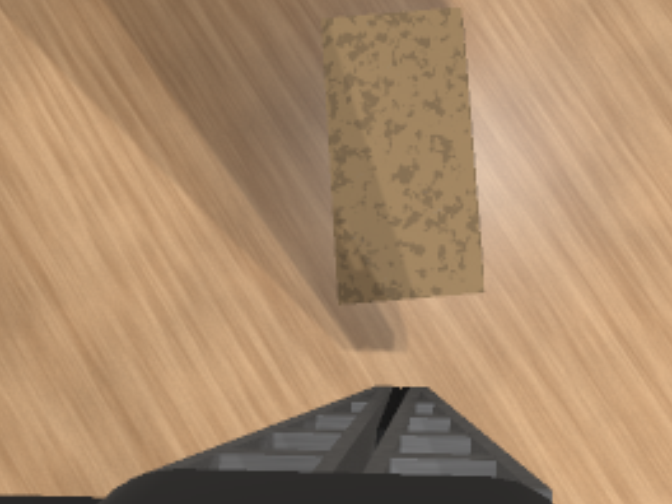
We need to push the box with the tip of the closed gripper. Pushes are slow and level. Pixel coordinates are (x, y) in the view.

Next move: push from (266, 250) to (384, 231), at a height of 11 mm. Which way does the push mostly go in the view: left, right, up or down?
right

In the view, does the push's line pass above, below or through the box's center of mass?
Below it

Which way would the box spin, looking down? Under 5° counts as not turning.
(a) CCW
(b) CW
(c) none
a
